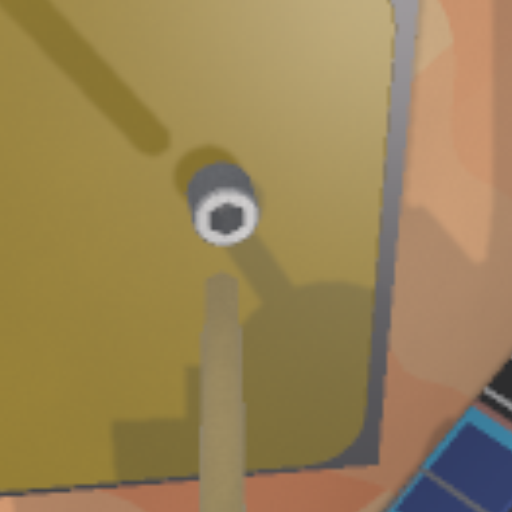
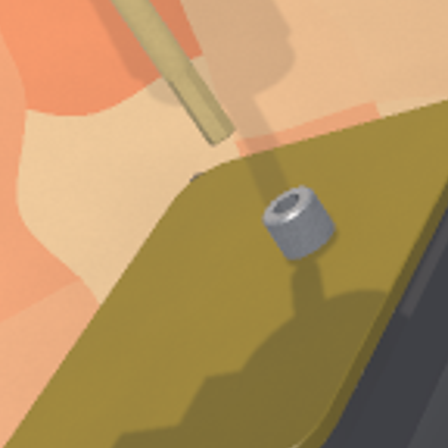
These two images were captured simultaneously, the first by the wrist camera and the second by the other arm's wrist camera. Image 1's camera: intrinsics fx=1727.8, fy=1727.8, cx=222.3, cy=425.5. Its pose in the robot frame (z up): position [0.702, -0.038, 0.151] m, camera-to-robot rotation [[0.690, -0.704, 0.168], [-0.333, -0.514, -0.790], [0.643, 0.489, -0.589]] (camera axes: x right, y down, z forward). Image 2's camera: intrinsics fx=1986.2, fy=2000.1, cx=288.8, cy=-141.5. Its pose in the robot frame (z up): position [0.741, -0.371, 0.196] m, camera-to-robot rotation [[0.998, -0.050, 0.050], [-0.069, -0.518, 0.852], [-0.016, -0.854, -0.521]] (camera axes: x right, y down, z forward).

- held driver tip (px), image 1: [222, 286]
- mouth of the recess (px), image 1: [226, 218]
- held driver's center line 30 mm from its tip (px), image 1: [222, 439]
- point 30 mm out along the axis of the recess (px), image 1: [269, 383]
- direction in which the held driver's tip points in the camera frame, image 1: [0.00, -0.53, 0.85]
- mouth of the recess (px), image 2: [286, 204]
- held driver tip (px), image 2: [223, 137]
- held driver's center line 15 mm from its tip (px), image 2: [156, 39]
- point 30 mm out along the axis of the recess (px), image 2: [164, 14]
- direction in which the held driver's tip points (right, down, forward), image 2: [0.55, 0.83, 0.08]
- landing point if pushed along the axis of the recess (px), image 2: [270, 211]
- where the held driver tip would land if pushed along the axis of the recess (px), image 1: [207, 226]

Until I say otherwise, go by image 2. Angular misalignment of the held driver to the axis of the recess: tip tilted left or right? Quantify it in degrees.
right, 1.3°

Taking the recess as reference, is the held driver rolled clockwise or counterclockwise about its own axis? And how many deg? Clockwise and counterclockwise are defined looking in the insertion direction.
Hard to tell from this view: probably between 16.0° clockwise and 13.0° counterclockwise. A closer look or another angle would help.

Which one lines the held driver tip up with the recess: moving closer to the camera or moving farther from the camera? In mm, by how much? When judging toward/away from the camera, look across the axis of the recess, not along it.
closer, 0.8 mm

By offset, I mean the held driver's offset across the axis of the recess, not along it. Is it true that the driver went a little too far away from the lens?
Yes

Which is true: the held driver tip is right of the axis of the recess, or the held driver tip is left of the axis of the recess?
left

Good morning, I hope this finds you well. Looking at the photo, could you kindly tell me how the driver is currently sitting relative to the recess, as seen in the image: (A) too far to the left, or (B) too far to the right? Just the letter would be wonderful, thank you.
A

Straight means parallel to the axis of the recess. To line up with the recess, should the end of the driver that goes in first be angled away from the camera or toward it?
away

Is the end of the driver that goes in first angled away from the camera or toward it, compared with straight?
toward

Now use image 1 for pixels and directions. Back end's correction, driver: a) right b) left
a

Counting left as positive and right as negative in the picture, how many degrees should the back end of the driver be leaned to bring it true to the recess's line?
-6.3°

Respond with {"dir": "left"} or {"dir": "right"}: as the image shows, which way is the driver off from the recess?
{"dir": "left"}

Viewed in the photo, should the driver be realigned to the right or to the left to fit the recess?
Right
